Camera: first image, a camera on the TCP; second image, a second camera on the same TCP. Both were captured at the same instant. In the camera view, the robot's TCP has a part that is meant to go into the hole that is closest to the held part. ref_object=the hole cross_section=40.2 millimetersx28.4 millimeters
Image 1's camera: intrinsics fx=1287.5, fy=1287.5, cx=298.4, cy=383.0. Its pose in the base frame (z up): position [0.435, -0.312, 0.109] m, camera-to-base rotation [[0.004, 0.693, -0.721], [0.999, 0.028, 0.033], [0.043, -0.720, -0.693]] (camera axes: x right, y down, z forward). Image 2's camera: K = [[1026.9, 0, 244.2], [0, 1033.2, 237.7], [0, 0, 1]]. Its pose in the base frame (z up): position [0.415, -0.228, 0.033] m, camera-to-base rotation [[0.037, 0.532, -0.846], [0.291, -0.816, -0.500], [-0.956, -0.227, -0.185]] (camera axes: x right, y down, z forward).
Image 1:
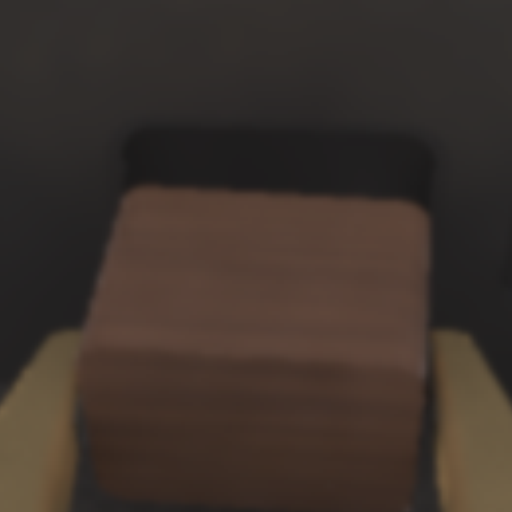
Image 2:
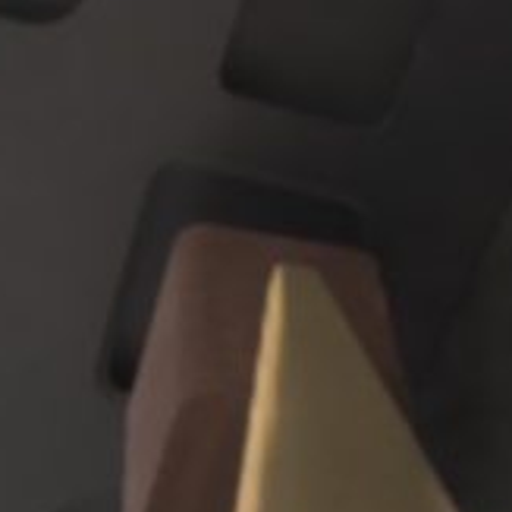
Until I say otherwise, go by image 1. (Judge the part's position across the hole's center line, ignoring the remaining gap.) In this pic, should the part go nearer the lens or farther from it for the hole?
Nearer
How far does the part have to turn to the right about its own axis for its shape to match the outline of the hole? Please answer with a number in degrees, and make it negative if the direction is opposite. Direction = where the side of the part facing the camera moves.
2
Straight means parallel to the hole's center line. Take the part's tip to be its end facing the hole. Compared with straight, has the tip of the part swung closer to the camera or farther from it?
closer
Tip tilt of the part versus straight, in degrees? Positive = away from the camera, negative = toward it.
-3°
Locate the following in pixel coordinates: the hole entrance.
x=276, y=224
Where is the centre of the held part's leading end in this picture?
x=276, y=275
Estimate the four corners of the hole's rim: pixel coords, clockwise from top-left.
x=119, y=127, x=439, y=138, x=415, y=309, x=130, y=301
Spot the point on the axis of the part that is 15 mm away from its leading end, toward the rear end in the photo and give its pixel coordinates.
x=263, y=357
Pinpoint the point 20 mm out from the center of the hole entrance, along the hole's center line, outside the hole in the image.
x=275, y=323
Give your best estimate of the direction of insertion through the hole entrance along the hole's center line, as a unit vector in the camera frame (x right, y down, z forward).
[0.00, -0.69, 0.72]
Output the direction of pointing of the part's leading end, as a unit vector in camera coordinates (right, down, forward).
[0.09, -0.72, 0.69]
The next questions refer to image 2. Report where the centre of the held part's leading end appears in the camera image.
x=246, y=346
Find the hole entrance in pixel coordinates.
x=230, y=307
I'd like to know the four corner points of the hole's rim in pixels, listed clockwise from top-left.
x=169, y=162, x=373, y=213, x=281, y=429, x=101, y=392
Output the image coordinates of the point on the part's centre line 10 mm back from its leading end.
x=250, y=401
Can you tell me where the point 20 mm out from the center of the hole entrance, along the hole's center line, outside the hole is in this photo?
x=234, y=401
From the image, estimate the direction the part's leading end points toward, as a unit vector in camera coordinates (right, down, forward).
[-0.06, -0.62, 0.78]
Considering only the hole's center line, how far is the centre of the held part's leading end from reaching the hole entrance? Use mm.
8.4 mm
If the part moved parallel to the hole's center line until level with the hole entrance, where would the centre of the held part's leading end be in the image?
x=243, y=310
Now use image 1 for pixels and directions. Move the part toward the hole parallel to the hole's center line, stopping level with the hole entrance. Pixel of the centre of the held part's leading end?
x=276, y=236
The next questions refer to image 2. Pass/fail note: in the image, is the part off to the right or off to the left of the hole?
Off to the right
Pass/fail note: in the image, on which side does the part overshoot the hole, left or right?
Right
